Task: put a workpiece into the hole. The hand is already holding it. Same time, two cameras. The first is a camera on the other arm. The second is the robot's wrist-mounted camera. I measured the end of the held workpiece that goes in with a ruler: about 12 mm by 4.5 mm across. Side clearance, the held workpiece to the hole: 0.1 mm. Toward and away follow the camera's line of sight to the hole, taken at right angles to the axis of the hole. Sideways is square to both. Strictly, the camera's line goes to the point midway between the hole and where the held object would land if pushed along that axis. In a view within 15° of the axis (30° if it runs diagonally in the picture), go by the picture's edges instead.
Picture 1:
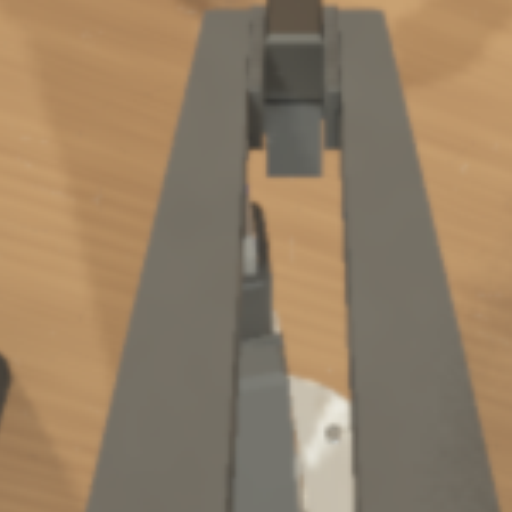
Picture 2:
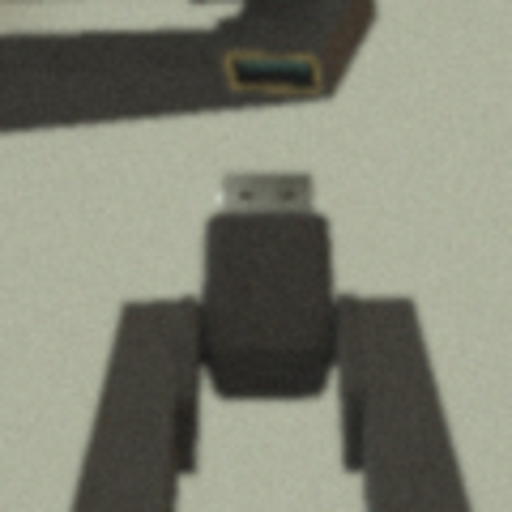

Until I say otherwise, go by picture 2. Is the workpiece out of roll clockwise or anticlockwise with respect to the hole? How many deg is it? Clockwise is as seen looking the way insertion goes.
8.6 deg clockwise

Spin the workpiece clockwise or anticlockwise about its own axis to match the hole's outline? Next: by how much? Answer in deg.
8.6 deg anticlockwise

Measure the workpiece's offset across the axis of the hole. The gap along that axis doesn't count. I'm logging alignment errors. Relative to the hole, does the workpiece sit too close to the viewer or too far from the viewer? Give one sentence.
It sits too far from the viewer.

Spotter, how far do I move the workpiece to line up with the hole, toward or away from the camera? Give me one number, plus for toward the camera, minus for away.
+6.1 mm

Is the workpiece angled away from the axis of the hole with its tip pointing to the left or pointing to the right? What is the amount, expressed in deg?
16.0 deg left

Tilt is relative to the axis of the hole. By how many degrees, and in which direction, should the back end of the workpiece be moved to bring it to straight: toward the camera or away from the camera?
11.7°, away from the camera

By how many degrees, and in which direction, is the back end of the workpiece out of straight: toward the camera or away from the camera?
11.7°, toward the camera

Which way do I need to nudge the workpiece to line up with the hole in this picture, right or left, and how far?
Left, 7.0 mm

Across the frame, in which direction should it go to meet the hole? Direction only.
left
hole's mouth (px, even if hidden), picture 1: (294, 143)
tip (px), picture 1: (237, 205)
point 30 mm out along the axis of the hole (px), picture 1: (293, 292)
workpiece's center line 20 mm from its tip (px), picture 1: (241, 266)
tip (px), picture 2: (266, 186)
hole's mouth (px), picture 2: (273, 72)
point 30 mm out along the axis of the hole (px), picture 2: (193, 200)
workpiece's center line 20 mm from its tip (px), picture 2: (268, 277)
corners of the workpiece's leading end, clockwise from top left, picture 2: (221, 172), (312, 171), (312, 200), (222, 201)
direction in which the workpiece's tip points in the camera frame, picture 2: [-0.02, -0.59, 0.81]
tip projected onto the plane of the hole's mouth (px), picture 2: (299, 129)
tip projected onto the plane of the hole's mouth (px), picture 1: (235, 134)
